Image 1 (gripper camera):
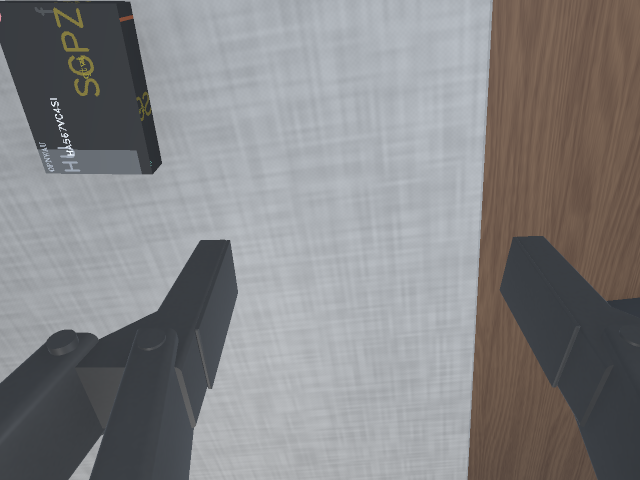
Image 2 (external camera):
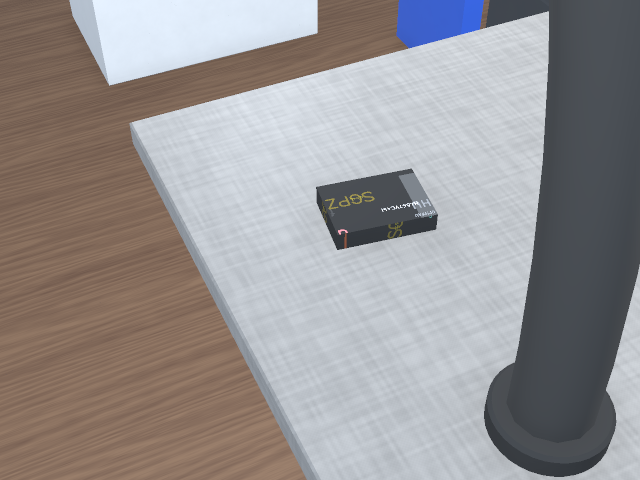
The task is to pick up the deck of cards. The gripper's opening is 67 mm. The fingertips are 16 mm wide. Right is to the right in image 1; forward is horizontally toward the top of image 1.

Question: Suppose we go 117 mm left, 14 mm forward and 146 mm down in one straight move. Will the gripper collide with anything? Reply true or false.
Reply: false
